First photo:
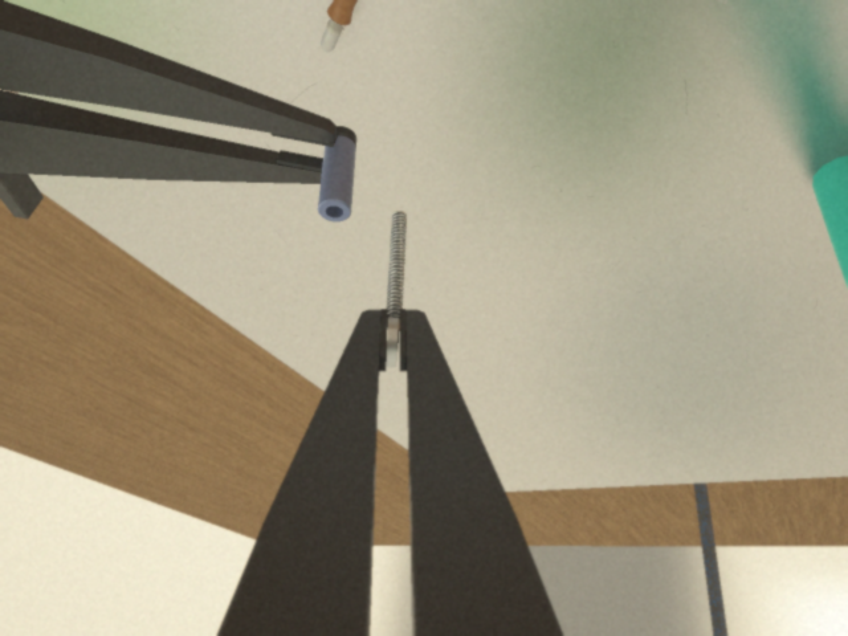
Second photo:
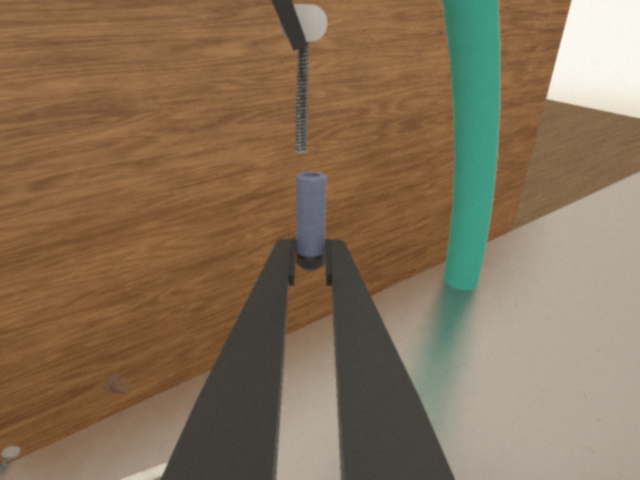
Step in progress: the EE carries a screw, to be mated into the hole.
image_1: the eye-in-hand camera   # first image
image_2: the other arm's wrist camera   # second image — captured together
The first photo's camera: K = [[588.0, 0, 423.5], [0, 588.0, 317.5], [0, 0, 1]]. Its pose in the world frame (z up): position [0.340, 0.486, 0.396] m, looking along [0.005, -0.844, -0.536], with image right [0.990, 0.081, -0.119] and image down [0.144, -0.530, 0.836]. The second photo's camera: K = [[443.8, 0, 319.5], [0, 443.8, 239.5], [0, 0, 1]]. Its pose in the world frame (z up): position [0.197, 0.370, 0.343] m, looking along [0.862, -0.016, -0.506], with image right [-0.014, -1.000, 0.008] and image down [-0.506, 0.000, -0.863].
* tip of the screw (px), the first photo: [399, 215]
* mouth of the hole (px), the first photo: [334, 211]
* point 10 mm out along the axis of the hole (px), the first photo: [331, 242]
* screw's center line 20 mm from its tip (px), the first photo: [395, 281]
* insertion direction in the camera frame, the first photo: [-0.01, -0.85, 0.52]
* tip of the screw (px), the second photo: [300, 151]
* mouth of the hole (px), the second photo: [311, 174]
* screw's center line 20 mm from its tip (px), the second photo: [302, 84]
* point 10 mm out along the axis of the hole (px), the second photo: [311, 139]
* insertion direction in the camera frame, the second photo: [-0.02, 0.92, 0.39]
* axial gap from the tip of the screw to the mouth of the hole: 2.9 mm
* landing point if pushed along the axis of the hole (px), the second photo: [300, 161]
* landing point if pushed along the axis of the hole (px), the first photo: [399, 206]
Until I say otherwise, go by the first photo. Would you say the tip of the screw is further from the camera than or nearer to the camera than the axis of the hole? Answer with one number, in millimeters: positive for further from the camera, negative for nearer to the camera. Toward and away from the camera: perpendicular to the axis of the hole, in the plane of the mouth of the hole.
-4.0
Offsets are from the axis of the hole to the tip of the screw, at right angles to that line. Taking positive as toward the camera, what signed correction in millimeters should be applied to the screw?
-4.0 mm
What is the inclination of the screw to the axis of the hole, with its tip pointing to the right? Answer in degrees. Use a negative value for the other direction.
+1
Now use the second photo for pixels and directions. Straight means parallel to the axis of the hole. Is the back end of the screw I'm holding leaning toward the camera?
Yes.
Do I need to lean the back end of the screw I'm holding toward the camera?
No.
